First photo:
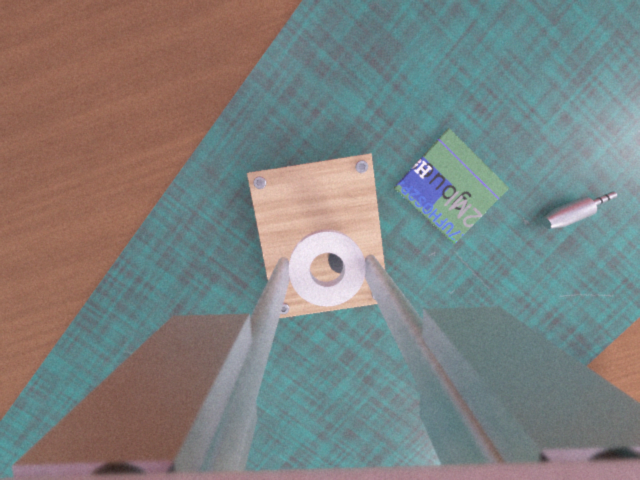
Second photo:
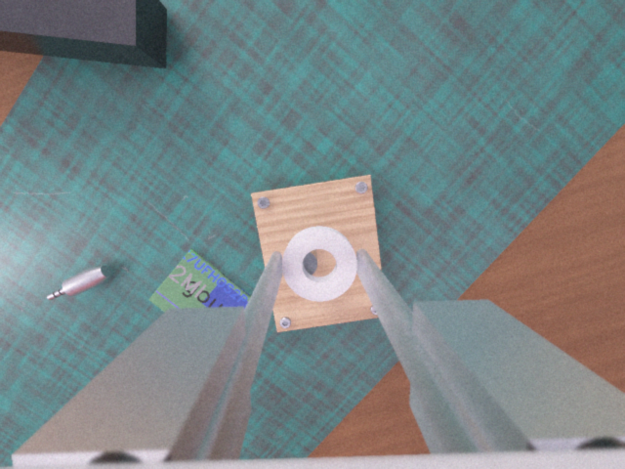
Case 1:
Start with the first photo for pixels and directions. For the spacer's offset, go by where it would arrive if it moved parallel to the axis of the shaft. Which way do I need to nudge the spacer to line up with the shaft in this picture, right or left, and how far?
Right, 7.2 mm
